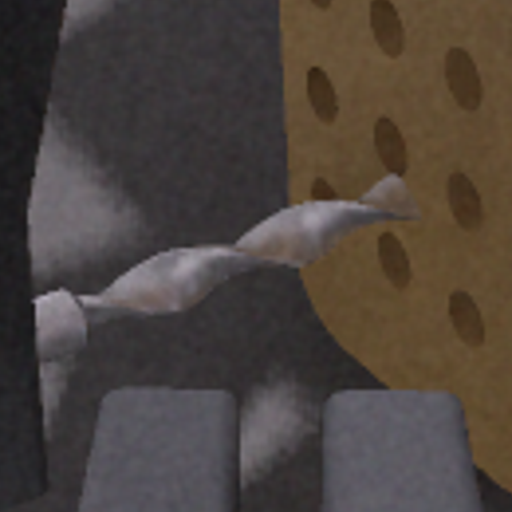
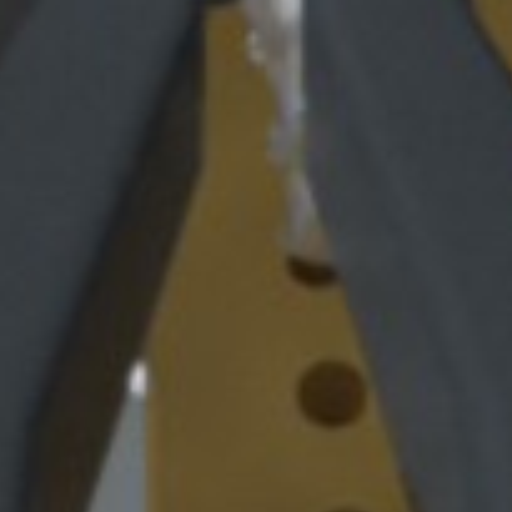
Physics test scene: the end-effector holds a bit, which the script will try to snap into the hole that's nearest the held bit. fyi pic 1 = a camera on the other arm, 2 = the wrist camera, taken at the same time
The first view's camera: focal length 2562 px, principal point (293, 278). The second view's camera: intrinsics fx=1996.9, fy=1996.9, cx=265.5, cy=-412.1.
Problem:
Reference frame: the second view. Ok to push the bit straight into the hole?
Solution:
No. Swing the bit's back end 3° right, pivoting on its leading end. Move the bit 1 mm right and 3 mm away from the camera. Then slide it straight in.
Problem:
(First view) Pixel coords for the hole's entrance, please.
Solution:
(464, 202)
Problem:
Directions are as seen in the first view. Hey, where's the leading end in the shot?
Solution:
(405, 197)
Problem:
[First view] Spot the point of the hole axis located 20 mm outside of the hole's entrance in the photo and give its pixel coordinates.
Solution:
(255, 276)
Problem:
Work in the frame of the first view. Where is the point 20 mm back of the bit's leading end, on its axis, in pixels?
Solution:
(196, 274)
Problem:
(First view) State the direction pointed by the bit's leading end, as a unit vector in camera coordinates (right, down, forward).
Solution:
[0.83, -0.31, 0.46]
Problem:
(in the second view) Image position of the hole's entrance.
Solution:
(318, 257)
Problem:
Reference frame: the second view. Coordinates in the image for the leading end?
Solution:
(309, 248)
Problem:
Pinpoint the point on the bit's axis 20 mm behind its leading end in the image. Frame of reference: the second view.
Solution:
(289, 95)
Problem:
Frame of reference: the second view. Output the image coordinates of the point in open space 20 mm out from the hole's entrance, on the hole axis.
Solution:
(315, 105)
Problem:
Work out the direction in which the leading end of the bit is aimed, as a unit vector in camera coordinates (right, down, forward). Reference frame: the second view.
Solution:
[0.08, 0.75, 0.65]
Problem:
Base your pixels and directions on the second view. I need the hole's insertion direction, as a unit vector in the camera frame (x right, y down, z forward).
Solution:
[0.03, 0.77, 0.64]
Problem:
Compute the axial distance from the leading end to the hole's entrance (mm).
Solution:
6
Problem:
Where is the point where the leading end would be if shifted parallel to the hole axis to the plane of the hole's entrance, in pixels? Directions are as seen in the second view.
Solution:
(310, 293)
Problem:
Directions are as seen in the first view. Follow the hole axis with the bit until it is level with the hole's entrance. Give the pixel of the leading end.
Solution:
(470, 175)
